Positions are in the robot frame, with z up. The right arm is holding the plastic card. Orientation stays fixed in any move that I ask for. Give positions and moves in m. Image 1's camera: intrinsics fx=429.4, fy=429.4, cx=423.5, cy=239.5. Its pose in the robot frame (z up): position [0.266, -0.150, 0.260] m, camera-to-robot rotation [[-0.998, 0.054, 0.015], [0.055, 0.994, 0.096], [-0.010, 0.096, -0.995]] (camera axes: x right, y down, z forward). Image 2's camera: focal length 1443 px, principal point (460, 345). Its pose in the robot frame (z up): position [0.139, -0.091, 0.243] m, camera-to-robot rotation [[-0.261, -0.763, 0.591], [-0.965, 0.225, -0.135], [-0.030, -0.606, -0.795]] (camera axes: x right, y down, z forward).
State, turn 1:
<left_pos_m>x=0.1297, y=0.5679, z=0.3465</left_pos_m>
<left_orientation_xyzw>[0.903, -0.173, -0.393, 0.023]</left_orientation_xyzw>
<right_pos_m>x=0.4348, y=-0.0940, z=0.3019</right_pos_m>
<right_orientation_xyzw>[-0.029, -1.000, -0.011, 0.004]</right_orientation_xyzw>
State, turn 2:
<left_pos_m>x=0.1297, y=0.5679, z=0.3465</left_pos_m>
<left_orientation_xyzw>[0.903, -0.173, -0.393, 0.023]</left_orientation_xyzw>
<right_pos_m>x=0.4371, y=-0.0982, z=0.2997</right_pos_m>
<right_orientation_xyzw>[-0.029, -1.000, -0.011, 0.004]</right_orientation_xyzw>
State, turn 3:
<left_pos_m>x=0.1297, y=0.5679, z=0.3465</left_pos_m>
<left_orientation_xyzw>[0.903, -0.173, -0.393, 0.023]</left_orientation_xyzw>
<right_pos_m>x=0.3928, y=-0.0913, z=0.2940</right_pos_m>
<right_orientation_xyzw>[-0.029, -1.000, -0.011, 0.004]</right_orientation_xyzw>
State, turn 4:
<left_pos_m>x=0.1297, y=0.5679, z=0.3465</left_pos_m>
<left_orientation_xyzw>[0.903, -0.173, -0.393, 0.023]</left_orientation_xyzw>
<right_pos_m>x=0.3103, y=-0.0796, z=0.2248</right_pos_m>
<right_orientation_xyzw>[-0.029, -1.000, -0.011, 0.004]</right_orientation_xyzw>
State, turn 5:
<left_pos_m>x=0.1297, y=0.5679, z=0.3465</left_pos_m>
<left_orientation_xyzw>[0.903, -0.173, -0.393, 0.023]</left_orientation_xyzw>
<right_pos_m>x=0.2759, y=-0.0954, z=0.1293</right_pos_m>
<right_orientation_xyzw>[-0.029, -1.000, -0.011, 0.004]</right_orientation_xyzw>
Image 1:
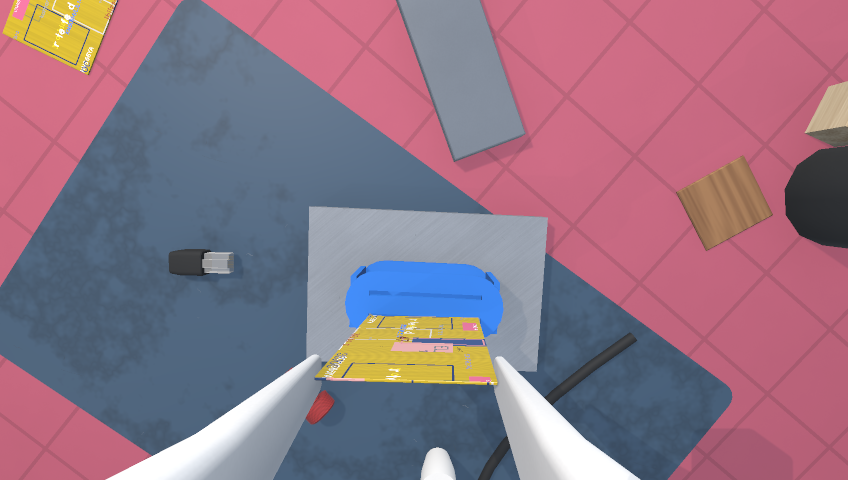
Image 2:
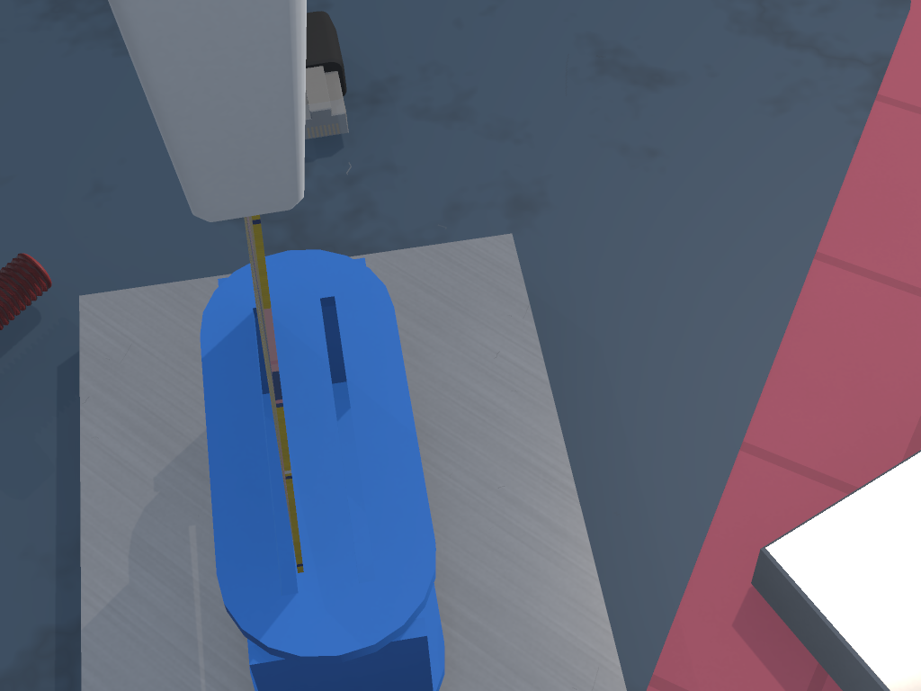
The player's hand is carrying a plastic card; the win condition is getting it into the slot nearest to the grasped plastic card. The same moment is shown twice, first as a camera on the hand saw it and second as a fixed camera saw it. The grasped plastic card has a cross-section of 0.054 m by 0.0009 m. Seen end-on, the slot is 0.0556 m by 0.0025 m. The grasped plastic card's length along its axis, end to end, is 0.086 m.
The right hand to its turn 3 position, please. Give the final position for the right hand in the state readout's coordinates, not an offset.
x=0.3928, y=-0.0913, z=0.2940
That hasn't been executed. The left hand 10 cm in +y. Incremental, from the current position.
x=0.0000, y=0.1000, z=0.0000
